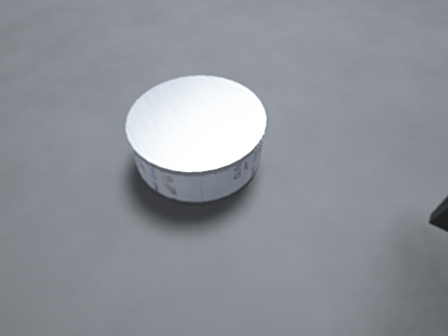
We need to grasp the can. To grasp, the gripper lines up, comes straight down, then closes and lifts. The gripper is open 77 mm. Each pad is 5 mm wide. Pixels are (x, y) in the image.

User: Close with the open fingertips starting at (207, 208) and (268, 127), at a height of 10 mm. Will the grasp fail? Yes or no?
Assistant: Yes
